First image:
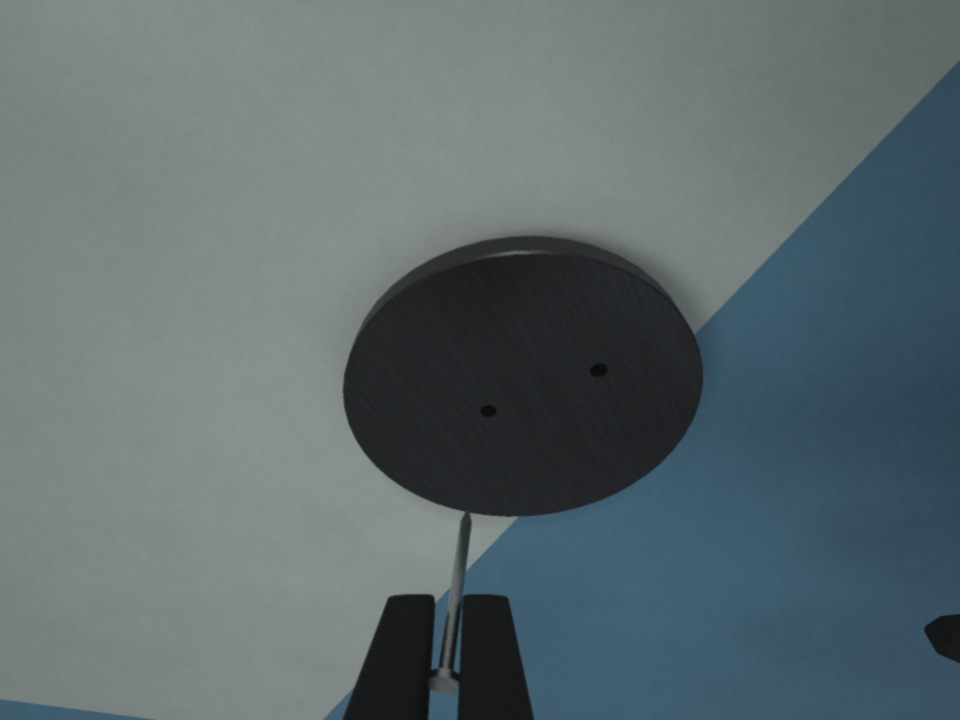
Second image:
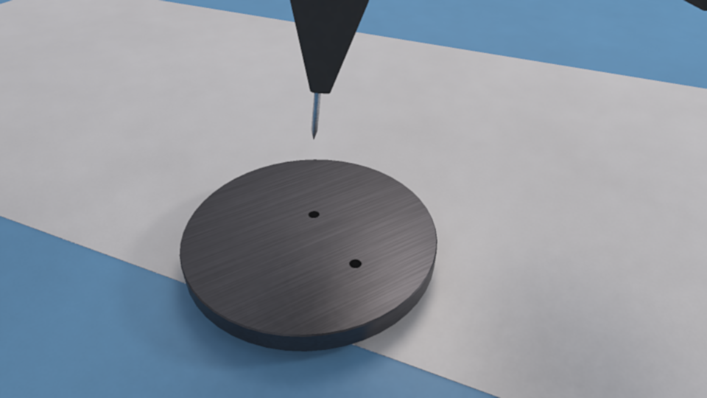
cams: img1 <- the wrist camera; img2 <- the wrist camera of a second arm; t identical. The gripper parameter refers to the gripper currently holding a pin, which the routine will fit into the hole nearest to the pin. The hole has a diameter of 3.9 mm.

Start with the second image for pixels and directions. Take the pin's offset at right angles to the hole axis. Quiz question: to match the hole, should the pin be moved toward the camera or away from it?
Toward it

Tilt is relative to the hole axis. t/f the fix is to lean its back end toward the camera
true

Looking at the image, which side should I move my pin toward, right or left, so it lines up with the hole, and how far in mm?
Left, 1.2 mm

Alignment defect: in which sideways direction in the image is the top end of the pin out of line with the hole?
Right
